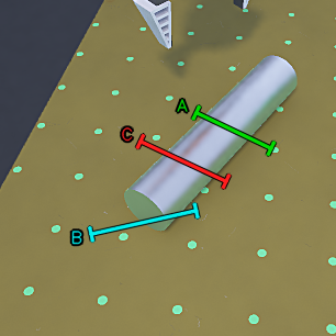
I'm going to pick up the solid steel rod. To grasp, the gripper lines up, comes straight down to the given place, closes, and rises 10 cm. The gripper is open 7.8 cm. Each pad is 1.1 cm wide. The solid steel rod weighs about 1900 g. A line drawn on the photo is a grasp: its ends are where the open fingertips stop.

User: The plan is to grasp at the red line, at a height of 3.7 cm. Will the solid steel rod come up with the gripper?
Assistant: No
